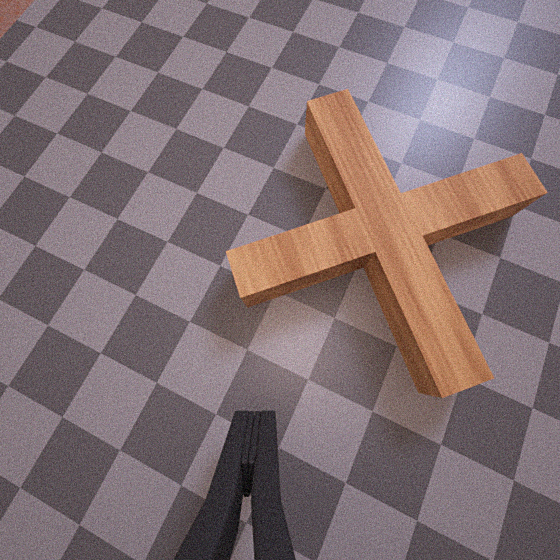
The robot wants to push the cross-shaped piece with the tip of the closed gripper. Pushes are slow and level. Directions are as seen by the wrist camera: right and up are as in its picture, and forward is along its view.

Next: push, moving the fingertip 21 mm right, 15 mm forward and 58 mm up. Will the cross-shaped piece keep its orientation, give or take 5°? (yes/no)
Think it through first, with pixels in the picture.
The push goes from [255, 426] to [319, 234].
In the picture, it goes mostly up.
The center of mass is at [381, 232].
The push's line passes left of the center of mass.
Pushing up, left of the center of mass, turns it clockwise.
Answer: no

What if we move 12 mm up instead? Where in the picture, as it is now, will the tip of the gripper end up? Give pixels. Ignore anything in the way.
[255, 386]
